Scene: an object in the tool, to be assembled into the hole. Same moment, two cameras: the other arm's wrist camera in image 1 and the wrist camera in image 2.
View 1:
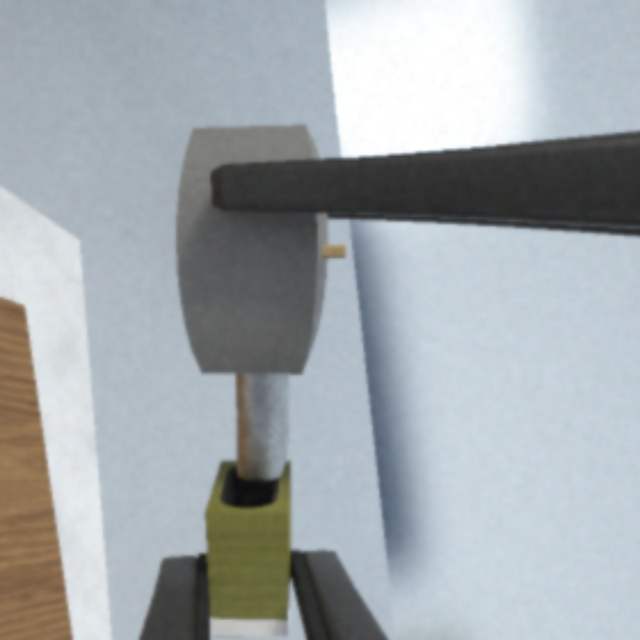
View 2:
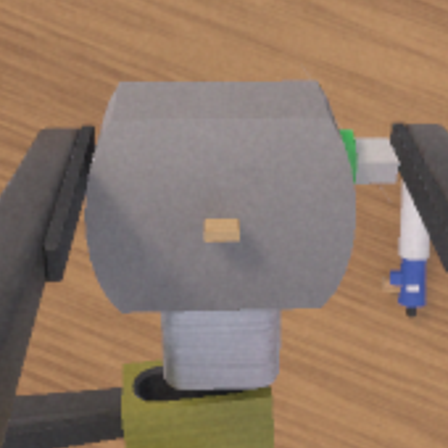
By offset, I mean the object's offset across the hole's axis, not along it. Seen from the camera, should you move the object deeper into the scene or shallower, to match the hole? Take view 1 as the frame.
Shallower

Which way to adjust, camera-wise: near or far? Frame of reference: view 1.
Near.

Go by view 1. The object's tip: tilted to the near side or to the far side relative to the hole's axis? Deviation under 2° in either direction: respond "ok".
Near side

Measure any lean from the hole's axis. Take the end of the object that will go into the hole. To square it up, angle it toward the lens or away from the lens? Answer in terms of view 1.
Away from the lens

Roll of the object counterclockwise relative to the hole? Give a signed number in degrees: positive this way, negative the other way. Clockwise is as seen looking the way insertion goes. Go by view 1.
-3

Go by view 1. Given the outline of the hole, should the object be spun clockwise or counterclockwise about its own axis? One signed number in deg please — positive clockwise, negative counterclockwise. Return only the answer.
-3
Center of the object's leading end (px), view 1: (263, 464)
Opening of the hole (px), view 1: (251, 484)
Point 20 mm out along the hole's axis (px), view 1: (248, 371)
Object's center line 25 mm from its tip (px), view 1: (263, 322)
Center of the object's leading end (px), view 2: (221, 374)
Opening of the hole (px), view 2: (195, 379)
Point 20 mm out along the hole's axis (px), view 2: (187, 285)
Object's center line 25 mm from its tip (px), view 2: (220, 253)
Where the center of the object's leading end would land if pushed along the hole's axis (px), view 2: (222, 384)
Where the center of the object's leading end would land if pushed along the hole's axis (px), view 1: (264, 475)

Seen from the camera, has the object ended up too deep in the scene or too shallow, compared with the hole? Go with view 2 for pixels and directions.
Too shallow

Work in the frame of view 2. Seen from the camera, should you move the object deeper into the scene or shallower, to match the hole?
Deeper
